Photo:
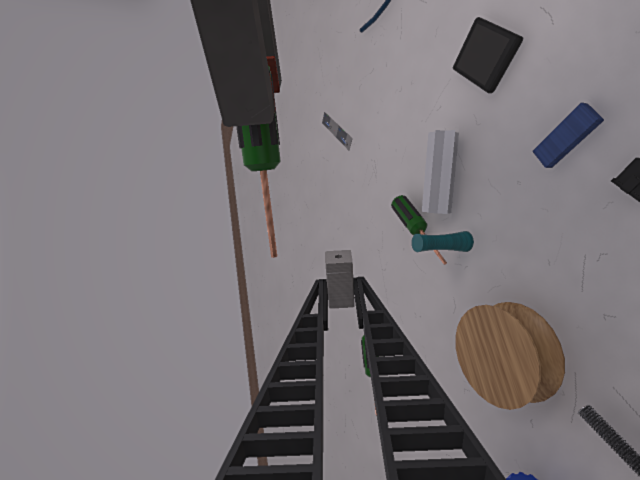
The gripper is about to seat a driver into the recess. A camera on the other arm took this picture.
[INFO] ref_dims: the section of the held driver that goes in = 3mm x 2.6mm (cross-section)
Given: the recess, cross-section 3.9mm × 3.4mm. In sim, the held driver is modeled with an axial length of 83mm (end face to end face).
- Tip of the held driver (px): (274, 257)
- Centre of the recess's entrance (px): (338, 256)
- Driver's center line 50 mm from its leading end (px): (259, 144)
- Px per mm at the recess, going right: 2.2
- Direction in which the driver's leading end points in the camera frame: [0.09, 0.97, 0.23]
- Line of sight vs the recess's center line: 63.0°
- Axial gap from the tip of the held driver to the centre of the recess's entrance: 0.0015 m
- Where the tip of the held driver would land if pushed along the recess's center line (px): (274, 259)
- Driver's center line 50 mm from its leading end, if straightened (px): (258, 145)
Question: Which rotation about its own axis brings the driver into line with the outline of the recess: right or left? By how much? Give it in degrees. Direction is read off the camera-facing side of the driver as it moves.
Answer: Can't tell exactly from this view: somewhere between 14.0° left and 56.0° right. A closer look or another angle would help.
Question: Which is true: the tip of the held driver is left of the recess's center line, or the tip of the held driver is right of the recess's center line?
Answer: Left
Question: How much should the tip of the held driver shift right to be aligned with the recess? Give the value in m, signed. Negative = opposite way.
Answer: 0.0290
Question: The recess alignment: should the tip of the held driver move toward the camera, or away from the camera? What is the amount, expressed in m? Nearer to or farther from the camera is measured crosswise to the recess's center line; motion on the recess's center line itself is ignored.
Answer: Toward, 0.0034 m
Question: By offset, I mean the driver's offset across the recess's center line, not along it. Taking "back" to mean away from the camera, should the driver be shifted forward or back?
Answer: forward
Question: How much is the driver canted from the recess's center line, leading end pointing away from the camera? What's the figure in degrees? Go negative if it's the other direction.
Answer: -11.1
